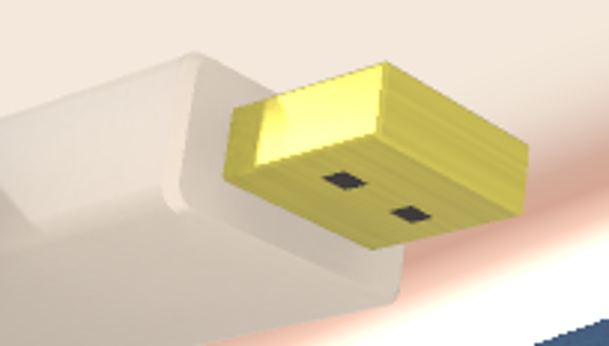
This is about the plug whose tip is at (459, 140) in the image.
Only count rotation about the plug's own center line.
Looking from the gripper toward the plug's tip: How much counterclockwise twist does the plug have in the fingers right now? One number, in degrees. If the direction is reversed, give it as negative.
21
